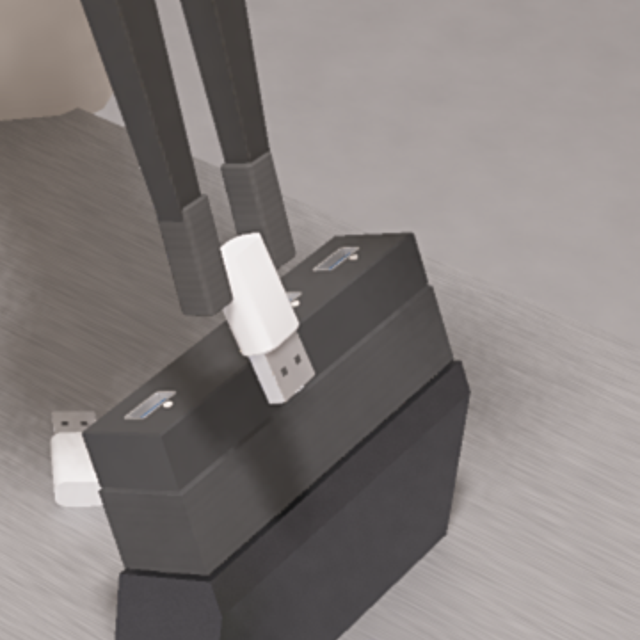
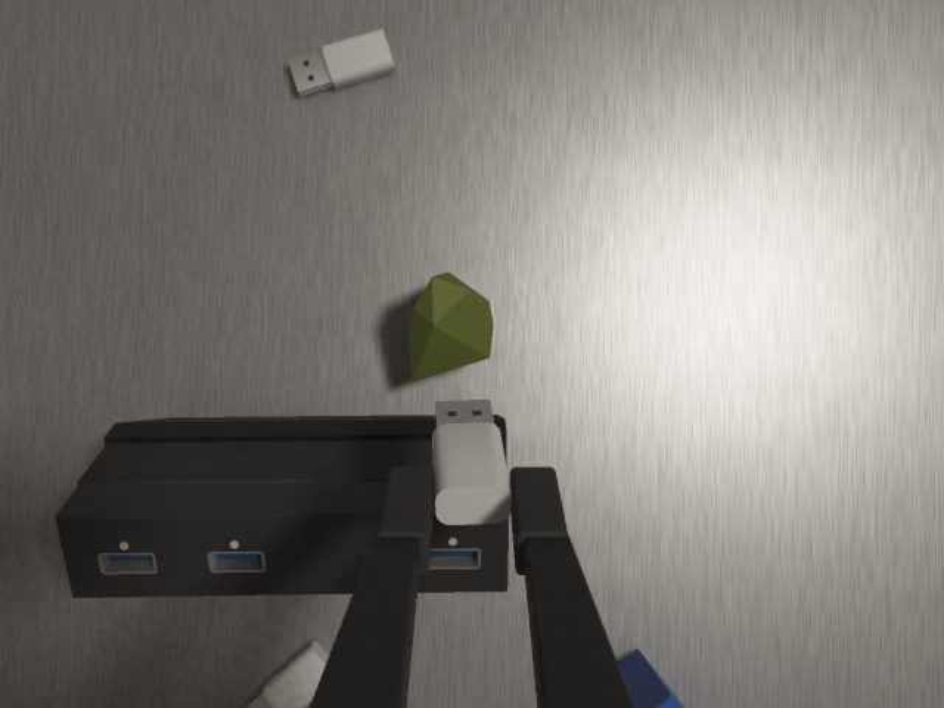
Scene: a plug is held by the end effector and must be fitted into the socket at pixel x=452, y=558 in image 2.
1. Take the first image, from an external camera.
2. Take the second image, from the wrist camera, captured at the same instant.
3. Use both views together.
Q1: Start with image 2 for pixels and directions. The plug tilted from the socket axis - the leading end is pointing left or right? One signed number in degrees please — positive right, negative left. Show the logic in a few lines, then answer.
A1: Leading end at [462, 408]
30 mm back along its center line: [472, 493]
If it were straight, that would be at [465, 480]
The difference has a component of 7.1 px right
At about 5.37 px/mm, that's 7.1 / 5.37 = 1.3 mm
Its back end leans asin(1.3 / 30) = 2° that way, so its leading end points left
Answer: -2
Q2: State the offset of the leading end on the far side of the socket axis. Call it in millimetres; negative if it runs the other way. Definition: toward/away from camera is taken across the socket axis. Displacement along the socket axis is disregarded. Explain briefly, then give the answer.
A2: Image 2: leading end at [462, 408], socket at [452, 558]
Image 1: leading end at [292, 389], socket at [150, 405]
Let g be the gap along the axis, d the offset away from image 2's camera, and s the offset to the right in image 2
s ≈ 2.8 mm
In image 2 it looks -31.8 mm out along the axis: 0.59 g + 0.81 d - 0.01 s = -31.8
In image 1 it looks -6.2 mm out along the axis: 0.93 g + 0.25 d - 0.26 s = -6.2
Solving: g = 5.8 mm, d = -43.4 mm
Answer: -43.4
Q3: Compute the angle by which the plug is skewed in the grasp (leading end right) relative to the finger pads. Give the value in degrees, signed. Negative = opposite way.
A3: -4
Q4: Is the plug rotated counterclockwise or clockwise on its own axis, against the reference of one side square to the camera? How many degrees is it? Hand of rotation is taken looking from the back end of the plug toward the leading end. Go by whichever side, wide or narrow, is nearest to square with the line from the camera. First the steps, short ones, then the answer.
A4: Across its leading end, its midline runs from [435, 409] to [490, 407]
Square to the camera, that would run from [435, 411] to [490, 405]
So it's rolled about 5° clockwise
Answer: 5° clockwise
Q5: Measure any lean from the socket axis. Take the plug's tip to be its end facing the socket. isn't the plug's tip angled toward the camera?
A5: yes
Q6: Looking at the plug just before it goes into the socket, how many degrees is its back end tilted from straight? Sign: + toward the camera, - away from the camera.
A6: -5°
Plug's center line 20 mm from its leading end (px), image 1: [256, 307]
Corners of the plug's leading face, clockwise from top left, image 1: [269, 404], [299, 376], [316, 374], [286, 402]
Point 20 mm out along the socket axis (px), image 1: [124, 326]
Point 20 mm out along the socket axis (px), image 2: [453, 613]
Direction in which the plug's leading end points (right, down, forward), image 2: [-0.07, -0.47, 0.88]
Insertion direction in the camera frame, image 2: [-0.02, -0.38, 0.92]
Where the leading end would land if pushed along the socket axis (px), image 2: [462, 397]
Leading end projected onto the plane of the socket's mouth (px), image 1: [300, 413]
